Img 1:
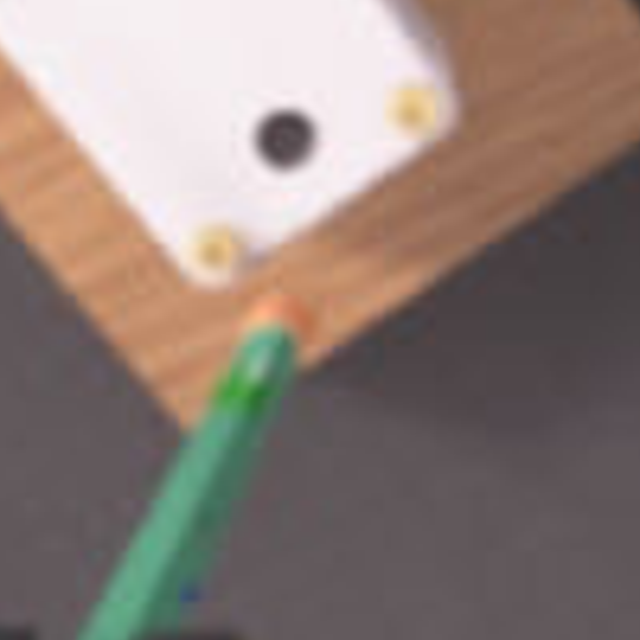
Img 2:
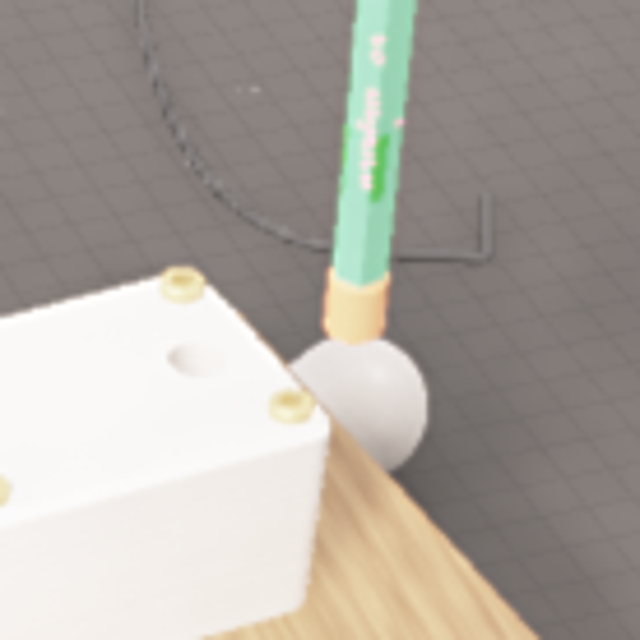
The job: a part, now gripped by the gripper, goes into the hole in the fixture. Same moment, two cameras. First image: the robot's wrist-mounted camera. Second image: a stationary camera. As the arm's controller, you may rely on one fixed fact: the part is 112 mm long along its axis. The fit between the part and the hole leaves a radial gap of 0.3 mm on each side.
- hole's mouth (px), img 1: (286, 140)
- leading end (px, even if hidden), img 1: (285, 321)
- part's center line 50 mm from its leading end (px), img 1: (207, 481)
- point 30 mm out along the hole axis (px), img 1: (278, 211)
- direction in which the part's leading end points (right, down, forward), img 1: [0.24, -0.39, 0.89]
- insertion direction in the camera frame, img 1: [0.11, -0.42, 0.90]
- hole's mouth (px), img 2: (197, 359)
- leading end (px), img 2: (354, 329)
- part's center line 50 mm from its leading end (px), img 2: (381, 48)
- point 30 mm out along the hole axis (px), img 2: (217, 183)
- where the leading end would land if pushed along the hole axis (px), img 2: (346, 379)
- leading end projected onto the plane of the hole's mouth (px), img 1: (287, 297)
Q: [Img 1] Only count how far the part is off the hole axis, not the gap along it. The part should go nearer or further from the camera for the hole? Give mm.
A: Nearer, 21.4 mm.
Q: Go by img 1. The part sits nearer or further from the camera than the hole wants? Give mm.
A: Further, 21.4 mm.
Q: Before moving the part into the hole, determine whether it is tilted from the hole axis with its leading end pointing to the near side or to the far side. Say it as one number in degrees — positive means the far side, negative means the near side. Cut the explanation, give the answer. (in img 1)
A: 1
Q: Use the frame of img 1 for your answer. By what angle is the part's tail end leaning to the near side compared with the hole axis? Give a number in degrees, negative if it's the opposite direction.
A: 1
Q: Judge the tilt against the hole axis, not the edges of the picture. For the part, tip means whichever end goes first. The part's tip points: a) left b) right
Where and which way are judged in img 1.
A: b
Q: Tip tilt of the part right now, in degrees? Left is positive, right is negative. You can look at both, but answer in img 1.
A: -7°
